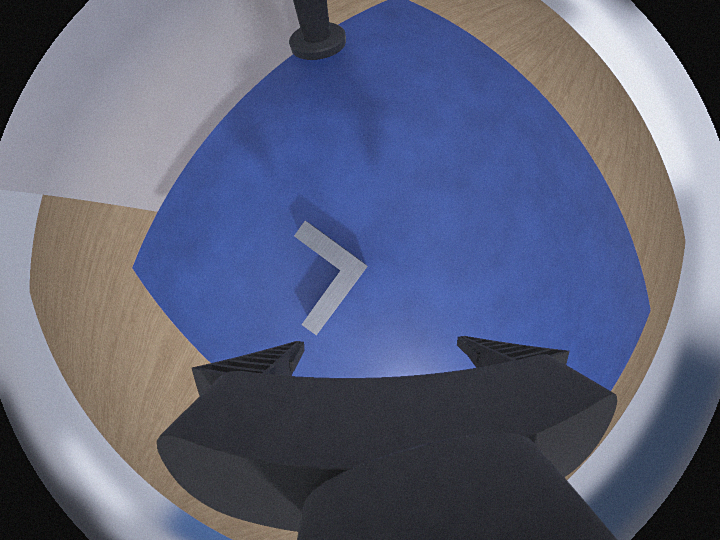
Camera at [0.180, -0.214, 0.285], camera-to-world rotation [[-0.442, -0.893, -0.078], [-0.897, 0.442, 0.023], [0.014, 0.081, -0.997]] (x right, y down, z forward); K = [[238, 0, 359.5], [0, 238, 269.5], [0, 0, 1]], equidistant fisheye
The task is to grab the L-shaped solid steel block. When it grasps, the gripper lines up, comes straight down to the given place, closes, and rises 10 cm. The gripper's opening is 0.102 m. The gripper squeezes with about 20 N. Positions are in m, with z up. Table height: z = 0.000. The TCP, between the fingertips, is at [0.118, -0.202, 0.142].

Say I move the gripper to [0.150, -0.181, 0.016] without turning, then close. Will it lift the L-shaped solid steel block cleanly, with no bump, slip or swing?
No.

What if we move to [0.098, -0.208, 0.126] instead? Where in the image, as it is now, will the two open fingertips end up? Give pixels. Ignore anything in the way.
[330, 356] and [463, 349]

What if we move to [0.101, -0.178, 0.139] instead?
[288, 376] and [432, 374]

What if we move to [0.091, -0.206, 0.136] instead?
[330, 372] and [468, 364]

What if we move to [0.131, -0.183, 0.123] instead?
[280, 330] and [419, 330]

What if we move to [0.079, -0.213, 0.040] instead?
[350, 335] and [441, 331]

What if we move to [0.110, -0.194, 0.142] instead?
[299, 360] and [449, 355]

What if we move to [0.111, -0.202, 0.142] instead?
[309, 354] and [459, 348]

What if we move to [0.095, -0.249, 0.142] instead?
[386, 346] and [516, 333]
